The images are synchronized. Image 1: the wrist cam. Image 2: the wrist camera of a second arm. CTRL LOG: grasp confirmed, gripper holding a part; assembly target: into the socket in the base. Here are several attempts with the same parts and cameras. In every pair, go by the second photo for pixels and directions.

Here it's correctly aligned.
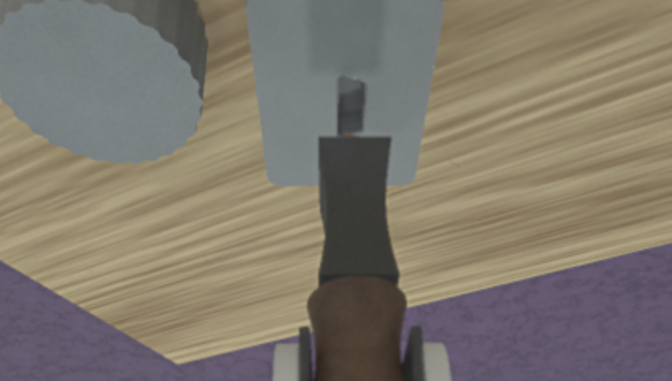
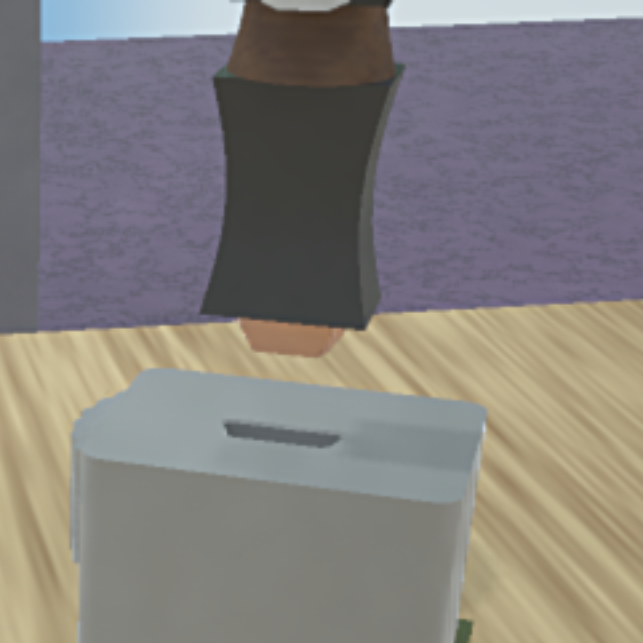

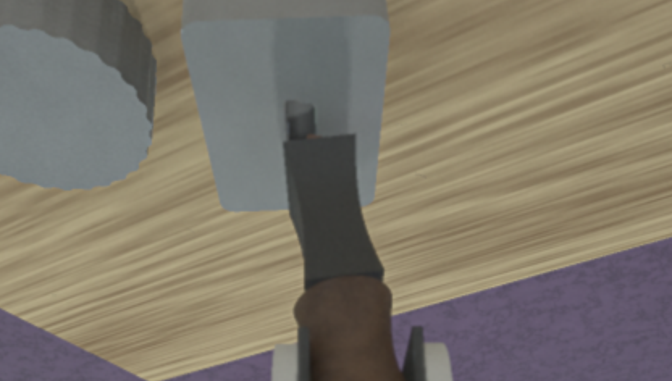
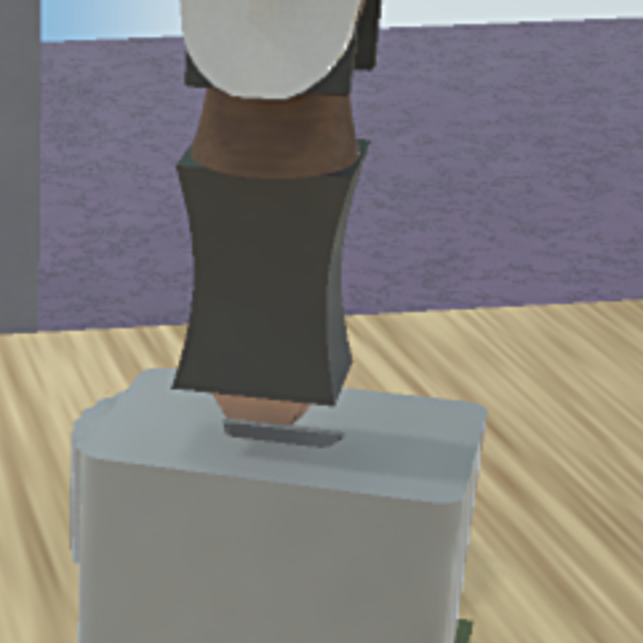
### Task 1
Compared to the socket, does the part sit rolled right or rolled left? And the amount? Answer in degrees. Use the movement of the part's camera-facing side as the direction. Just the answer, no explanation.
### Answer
0 deg
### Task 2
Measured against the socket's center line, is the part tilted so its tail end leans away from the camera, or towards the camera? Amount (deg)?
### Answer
towards, 5 deg
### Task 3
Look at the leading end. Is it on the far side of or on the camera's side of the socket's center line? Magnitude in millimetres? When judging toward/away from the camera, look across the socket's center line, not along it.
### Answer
camera's side, 2.2 mm
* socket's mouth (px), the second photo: [280, 433]
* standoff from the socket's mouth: 3.1 mm

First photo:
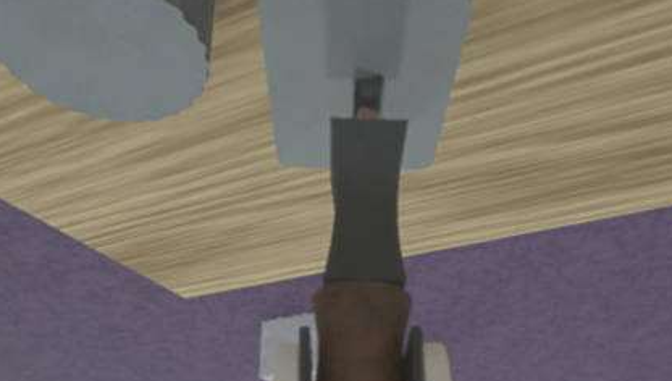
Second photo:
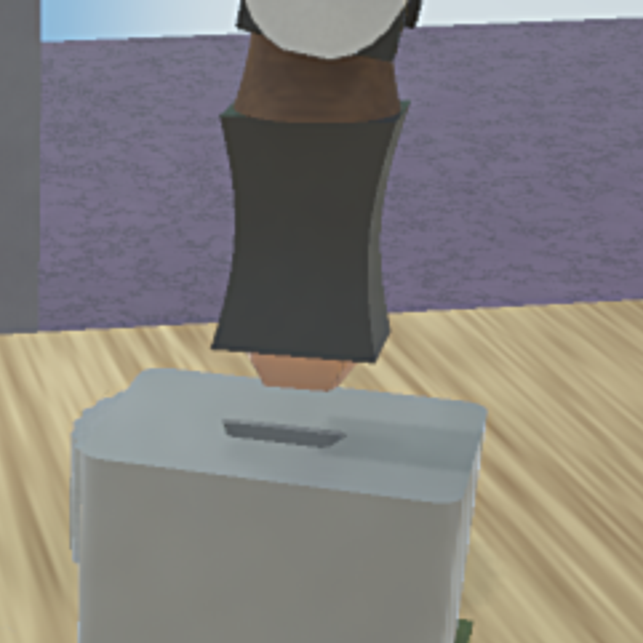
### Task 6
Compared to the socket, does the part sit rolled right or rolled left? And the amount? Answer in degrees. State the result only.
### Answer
0 deg
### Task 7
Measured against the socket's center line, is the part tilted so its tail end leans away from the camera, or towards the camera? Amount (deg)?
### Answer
away, 1 deg
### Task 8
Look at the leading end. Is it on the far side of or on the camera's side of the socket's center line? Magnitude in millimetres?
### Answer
camera's side, 0.1 mm
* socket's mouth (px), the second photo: [280, 433]
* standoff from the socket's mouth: 7.1 mm

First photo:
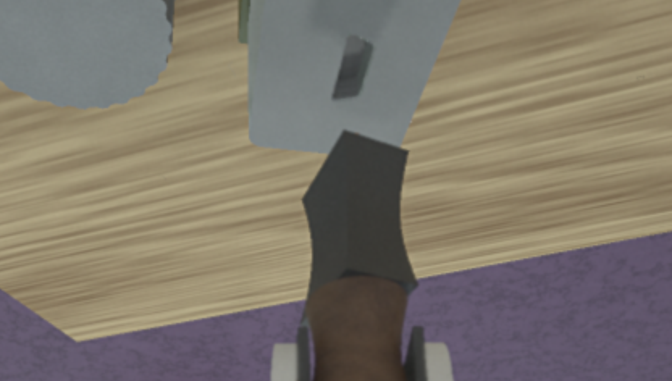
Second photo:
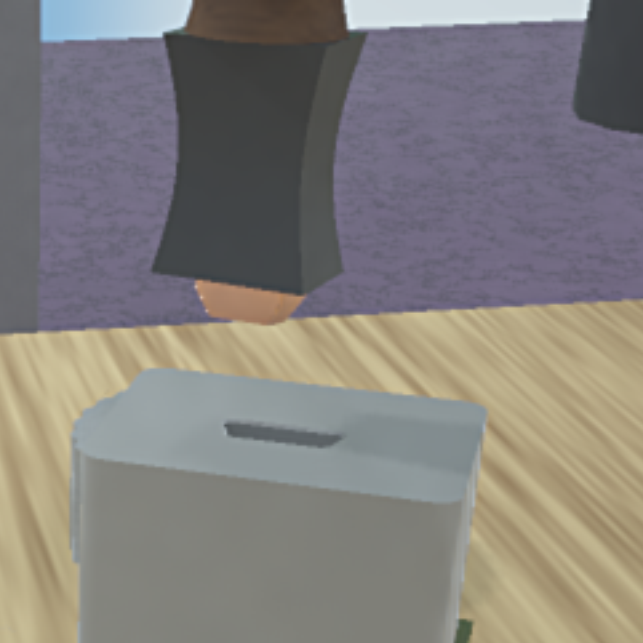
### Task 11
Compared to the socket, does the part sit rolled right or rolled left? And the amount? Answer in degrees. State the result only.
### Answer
left, 12 deg
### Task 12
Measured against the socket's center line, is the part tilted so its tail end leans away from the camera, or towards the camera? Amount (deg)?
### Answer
away, 3 deg
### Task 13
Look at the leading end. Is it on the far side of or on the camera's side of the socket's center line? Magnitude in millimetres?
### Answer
far side, 1.0 mm
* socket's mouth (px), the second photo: [280, 433]
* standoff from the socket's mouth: 15.5 mm
